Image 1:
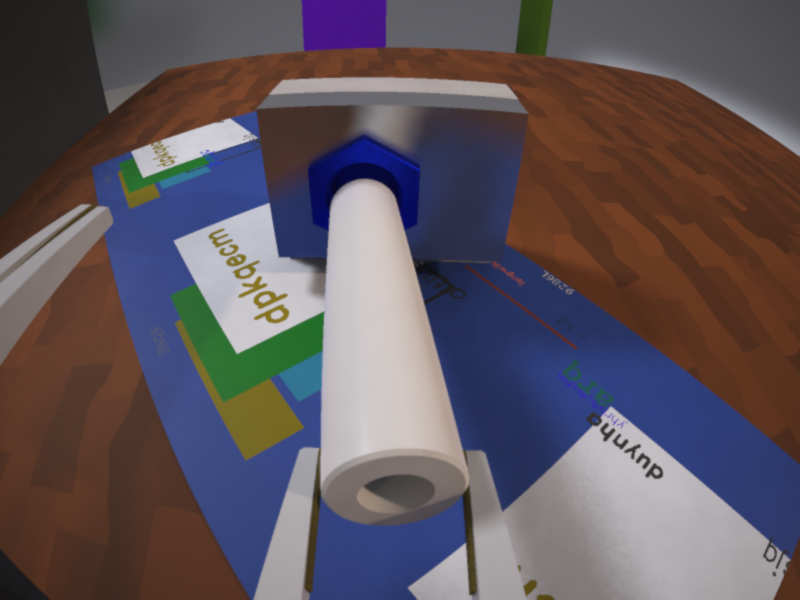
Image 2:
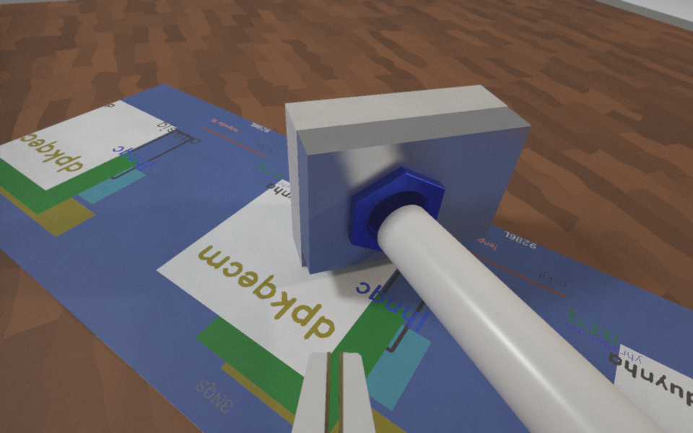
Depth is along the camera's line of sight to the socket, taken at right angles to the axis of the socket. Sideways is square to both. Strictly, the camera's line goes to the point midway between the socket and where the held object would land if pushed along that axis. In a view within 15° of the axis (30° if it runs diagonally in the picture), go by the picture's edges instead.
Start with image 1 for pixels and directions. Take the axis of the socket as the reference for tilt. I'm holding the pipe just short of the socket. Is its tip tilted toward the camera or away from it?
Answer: Away from the camera.
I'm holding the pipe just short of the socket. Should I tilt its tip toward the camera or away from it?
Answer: Toward the camera.
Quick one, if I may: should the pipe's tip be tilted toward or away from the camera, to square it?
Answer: Toward
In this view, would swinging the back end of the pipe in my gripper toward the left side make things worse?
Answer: No
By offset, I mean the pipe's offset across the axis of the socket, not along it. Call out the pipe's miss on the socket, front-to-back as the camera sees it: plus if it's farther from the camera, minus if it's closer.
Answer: +2.7 mm
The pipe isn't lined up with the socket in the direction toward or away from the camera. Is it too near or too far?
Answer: Too far
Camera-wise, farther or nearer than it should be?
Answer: Farther
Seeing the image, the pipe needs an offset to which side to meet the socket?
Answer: The left
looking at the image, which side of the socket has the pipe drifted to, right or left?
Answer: right
